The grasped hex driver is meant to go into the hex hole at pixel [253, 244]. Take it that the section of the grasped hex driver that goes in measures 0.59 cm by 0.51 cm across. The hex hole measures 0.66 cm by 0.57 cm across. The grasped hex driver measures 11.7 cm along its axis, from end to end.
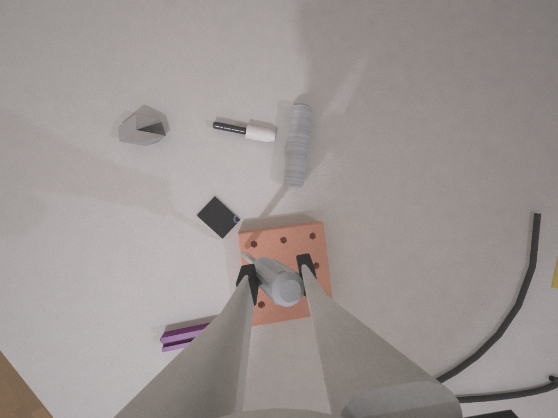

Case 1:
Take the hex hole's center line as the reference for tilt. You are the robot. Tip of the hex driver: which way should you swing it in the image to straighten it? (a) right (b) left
a

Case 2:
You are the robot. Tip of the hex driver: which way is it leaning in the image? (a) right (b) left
b

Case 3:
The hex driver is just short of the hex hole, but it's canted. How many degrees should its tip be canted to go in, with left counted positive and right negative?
-11°

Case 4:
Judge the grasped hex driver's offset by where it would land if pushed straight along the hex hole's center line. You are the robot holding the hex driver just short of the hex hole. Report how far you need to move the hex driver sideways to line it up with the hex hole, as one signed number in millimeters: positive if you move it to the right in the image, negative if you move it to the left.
+8.6 mm

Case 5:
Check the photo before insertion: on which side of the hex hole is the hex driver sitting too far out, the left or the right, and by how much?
The left, 8.6 mm

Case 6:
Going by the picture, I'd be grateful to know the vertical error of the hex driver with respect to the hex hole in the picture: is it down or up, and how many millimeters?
Down, 7.0 mm

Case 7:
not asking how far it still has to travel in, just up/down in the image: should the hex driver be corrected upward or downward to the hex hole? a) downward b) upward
b
